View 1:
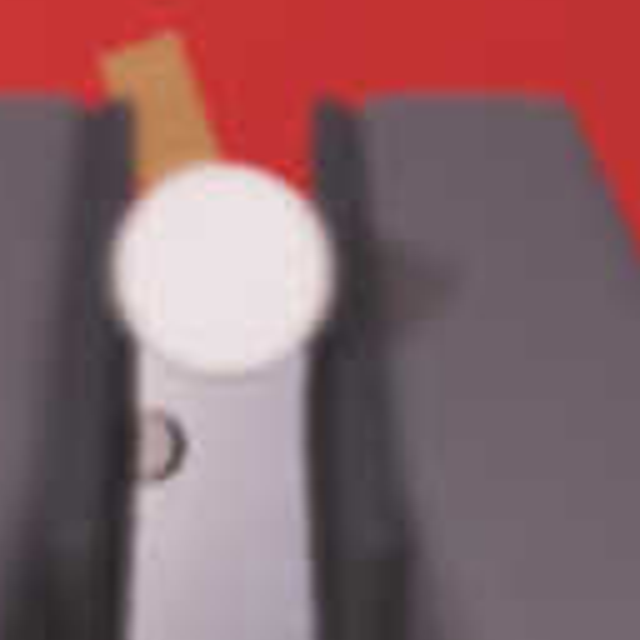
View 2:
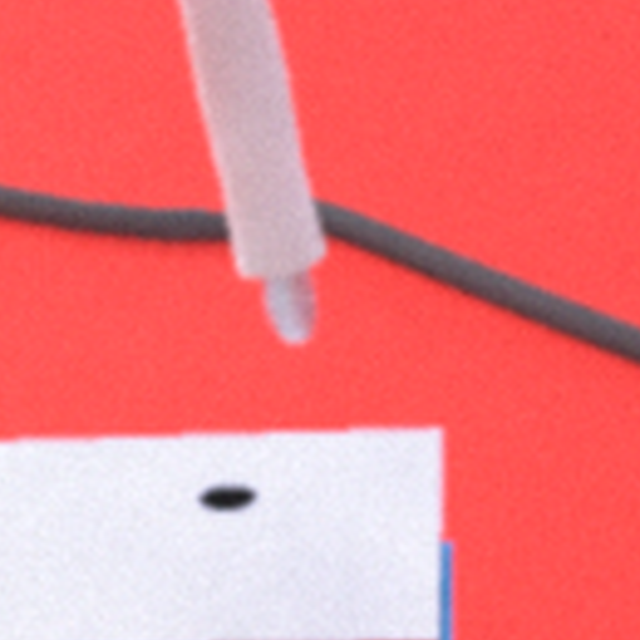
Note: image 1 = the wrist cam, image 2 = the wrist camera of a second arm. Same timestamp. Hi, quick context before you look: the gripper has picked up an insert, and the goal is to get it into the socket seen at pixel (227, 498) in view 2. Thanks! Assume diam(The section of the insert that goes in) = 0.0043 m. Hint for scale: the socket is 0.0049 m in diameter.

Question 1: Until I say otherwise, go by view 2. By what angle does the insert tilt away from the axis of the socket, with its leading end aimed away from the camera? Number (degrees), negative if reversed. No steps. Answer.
-4
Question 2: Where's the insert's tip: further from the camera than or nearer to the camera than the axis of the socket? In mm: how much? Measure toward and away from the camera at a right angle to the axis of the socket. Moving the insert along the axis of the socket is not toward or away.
further, 8 mm
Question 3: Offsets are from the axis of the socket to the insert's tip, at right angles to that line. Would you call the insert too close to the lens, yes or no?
No
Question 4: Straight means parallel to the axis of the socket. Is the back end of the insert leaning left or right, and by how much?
Left, 10°
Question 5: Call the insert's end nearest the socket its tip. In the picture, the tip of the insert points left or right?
right
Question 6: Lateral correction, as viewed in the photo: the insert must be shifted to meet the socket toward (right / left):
Left
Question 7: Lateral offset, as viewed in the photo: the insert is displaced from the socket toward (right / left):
Right
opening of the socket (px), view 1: [150, 446]
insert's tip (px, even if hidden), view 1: [222, 308]
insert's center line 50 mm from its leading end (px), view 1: [222, 290]
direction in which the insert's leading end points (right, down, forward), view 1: [0.06, 0.10, 0.99]
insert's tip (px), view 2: [298, 337]
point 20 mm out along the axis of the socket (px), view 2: [218, 284]
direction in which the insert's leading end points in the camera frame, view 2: [0.28, 0.82, 0.49]
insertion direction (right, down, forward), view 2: [0.12, 0.80, 0.58]
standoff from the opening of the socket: 11 mm
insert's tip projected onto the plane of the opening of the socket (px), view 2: [301, 452]
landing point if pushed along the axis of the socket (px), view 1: [192, 311]
